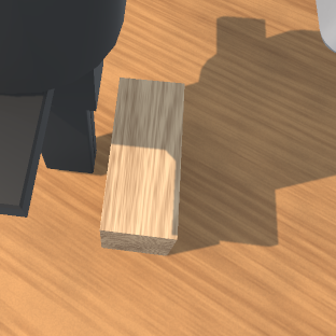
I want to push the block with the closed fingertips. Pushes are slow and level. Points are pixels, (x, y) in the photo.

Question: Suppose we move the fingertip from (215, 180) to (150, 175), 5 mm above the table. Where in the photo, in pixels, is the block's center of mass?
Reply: (142, 166)

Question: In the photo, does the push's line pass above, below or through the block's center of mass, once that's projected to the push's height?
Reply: Through it

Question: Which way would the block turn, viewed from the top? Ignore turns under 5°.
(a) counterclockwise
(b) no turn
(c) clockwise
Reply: b
